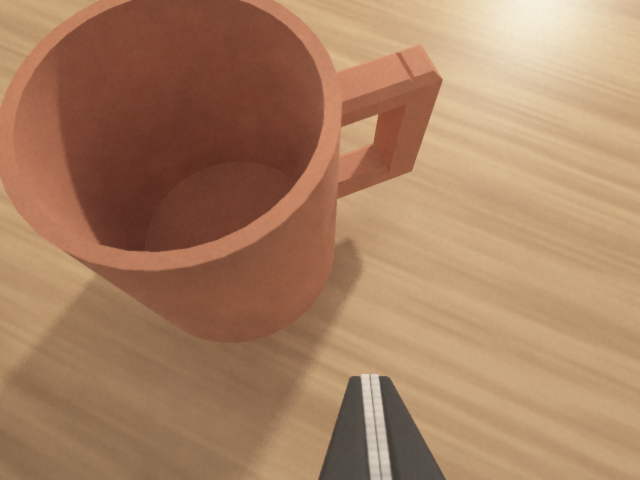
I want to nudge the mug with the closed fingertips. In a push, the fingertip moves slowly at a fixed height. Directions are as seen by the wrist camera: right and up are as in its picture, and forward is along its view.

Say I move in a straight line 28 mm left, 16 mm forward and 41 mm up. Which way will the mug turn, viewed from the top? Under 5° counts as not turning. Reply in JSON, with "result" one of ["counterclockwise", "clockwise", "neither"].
{"result": "neither"}

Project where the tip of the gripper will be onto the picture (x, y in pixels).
[256, 215]

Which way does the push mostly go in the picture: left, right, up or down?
up

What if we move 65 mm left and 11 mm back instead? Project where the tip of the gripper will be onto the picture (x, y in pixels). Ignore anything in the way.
[59, 406]

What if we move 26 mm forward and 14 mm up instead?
[358, 310]

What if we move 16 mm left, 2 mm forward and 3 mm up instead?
[299, 376]
